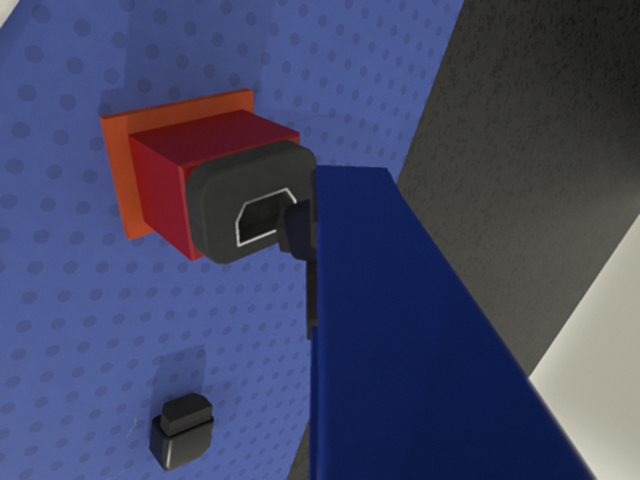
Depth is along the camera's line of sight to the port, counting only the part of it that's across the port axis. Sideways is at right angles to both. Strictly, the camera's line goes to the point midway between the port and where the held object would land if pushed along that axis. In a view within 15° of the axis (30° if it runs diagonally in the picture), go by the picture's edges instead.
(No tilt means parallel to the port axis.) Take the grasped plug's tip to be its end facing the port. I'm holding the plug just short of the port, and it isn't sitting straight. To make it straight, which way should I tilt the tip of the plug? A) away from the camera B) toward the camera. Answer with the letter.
B
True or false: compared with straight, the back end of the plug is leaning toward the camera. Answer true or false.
true
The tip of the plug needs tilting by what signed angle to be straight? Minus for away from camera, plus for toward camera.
+13°
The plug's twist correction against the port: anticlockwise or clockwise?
The twist correction is anticlockwise.
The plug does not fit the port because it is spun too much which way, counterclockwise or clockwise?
clockwise
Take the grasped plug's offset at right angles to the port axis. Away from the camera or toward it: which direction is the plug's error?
Away from the camera.
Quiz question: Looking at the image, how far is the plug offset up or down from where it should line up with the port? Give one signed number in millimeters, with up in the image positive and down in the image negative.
+4.2 mm
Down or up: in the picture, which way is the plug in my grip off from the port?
up
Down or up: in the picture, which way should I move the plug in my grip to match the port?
down
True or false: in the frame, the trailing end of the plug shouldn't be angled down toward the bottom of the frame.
False
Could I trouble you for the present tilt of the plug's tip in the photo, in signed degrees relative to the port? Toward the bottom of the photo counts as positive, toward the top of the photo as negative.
+15°
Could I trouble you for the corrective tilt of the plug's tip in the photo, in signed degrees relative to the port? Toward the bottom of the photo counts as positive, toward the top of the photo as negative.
-15°
